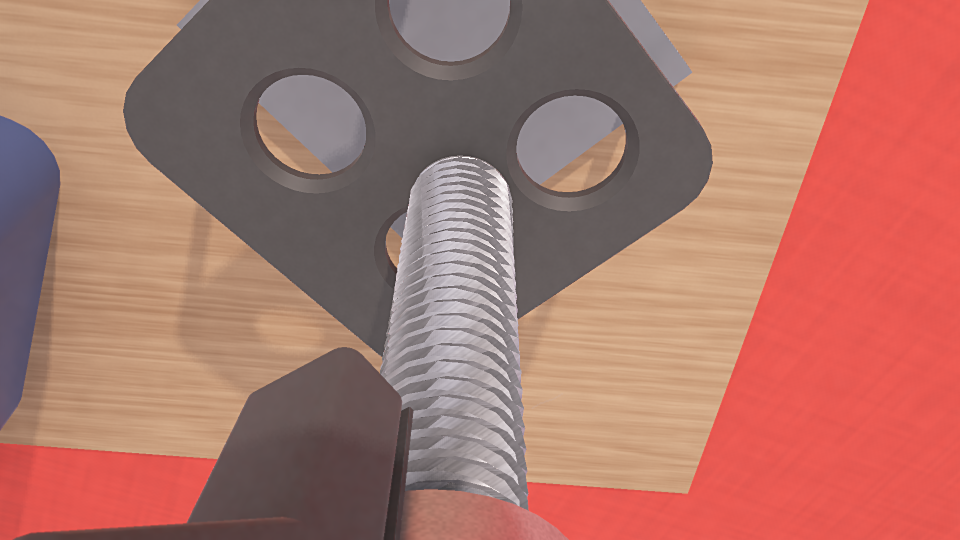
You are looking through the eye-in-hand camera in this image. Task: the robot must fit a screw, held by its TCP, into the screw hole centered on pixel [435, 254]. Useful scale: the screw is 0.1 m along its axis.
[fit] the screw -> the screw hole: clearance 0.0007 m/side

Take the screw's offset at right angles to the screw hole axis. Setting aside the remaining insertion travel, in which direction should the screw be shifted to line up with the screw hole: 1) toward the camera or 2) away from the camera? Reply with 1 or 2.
2

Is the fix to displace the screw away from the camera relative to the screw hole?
Yes

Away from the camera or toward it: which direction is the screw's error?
Toward the camera.

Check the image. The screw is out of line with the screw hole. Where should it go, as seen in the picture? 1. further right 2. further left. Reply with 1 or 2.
2

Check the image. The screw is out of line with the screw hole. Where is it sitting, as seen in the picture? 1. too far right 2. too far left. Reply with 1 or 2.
1
